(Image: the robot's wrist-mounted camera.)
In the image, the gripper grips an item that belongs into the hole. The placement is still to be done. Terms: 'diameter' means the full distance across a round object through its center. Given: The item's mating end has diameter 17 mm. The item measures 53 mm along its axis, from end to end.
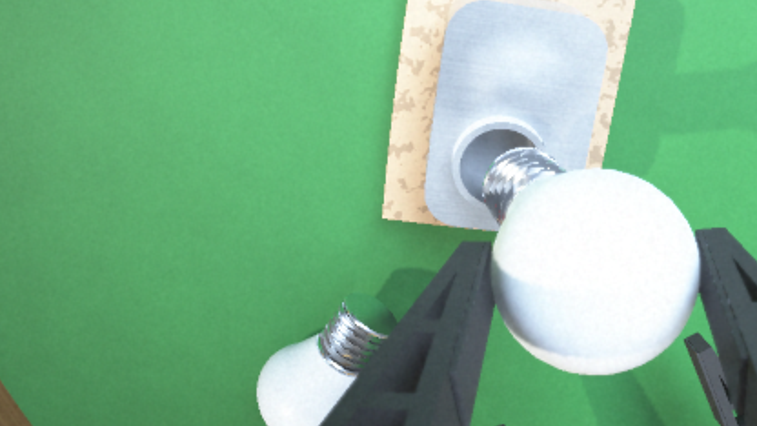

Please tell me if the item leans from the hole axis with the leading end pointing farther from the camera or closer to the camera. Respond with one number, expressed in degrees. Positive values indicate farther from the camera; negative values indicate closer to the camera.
-2.7
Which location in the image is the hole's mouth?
[500, 168]
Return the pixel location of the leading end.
[521, 184]
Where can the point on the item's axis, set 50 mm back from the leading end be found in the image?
[634, 316]
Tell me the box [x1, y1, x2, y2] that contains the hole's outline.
[459, 128, 541, 206]
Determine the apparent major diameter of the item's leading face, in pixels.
76 px
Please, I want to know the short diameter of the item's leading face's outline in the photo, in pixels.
67 px
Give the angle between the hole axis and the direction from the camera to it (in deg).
21.8°
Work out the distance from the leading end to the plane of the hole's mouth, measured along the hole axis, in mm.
13 mm
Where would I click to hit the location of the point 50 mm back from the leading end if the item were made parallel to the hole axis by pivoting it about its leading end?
[564, 327]
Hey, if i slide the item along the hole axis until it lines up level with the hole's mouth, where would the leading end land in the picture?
[514, 162]
